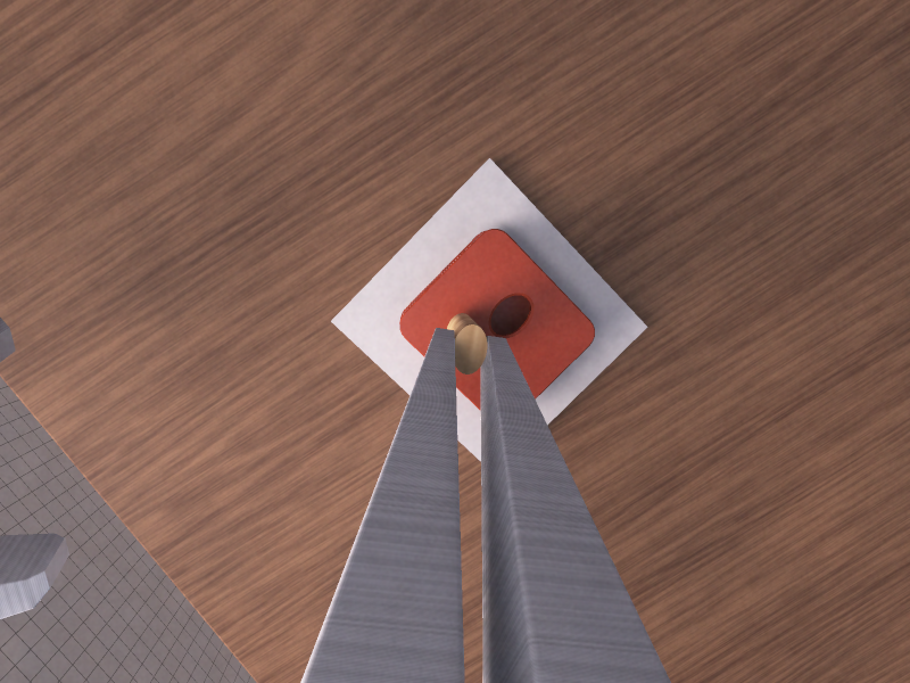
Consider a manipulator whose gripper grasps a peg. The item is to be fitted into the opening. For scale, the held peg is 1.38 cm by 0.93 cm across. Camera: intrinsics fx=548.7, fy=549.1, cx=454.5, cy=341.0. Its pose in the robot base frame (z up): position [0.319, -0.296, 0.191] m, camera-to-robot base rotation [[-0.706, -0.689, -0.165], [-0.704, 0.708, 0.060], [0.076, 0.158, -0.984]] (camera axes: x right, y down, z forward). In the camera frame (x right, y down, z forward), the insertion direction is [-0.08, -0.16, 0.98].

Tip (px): (460, 334)
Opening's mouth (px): (511, 315)
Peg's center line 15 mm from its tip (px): (465, 341)
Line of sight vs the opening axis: 12°
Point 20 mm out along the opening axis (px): (523, 323)
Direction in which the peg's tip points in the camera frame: [-0.08, -0.16, 0.98]
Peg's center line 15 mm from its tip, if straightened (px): (464, 341)
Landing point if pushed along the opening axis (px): (460, 334)
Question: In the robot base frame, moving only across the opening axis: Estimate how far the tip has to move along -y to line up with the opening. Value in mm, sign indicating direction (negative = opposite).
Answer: 15.8
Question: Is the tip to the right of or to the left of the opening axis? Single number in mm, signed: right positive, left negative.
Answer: -16.5
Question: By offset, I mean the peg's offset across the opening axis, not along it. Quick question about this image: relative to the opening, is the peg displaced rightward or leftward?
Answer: It's displaced leftward.
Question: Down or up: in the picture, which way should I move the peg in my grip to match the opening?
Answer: up
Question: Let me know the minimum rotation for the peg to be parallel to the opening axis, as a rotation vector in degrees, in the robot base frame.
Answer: [0, 0, 0]
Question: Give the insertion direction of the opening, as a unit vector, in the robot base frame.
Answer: [0.00, 0.00, -1.00]
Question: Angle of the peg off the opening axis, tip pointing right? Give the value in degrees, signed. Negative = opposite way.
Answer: 0
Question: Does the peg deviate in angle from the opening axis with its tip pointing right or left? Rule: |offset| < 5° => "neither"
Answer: neither
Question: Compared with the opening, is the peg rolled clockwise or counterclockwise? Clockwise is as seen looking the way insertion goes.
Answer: Counterclockwise
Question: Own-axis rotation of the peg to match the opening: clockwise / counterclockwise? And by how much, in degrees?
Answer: Clockwise, 35°
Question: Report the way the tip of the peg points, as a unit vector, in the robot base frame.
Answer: [0.01, 0.00, -1.00]
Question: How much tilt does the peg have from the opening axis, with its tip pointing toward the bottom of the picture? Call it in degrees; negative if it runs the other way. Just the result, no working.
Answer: 0
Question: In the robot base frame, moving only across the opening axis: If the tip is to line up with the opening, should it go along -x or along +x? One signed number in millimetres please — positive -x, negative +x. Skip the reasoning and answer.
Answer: 7.6
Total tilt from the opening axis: 0°
